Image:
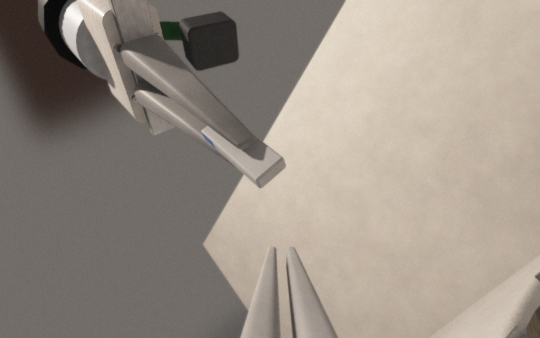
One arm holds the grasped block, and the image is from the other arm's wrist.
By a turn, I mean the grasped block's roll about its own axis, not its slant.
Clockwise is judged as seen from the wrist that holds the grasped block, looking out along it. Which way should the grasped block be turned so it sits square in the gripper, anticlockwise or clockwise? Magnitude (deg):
17° anticlockwise
